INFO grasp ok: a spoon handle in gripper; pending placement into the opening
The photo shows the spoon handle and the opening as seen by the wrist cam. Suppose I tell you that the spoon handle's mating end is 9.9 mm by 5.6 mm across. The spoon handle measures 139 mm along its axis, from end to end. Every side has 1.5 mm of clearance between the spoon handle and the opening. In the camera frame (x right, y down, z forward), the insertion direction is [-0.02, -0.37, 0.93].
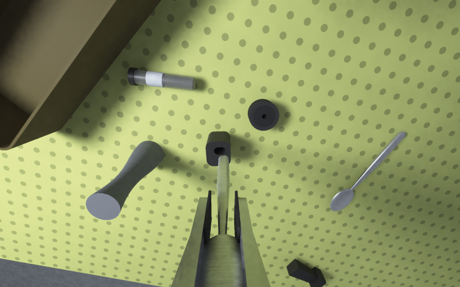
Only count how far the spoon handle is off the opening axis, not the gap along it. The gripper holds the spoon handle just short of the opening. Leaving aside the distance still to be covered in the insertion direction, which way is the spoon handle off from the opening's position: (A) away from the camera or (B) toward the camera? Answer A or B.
B
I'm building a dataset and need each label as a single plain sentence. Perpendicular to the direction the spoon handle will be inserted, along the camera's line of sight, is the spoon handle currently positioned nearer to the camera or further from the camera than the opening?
It is positioned nearer to the camera.
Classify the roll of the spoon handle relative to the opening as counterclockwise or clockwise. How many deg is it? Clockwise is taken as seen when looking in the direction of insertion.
Can't tell exactly from this view: somewhere between 14° clockwise and 15° counterclockwise. I'd look again from closer, or from another side.
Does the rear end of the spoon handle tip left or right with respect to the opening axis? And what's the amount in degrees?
0°
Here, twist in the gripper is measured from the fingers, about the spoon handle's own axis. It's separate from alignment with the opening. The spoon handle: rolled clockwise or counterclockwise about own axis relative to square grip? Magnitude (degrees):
Unclear from this view: somewhere between 20° clockwise and 9° counterclockwise. I'd look again from closer, or from another side.
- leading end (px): [223, 156]
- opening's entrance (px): [219, 150]
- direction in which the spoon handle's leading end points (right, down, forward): [-0.02, -0.37, 0.93]
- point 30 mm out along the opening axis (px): [218, 163]
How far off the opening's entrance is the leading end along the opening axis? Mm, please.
Can't tell exactly from this far: about 7 to 29 mm. A closer look would help.
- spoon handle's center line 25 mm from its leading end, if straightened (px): [223, 169]
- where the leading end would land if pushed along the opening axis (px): [223, 149]
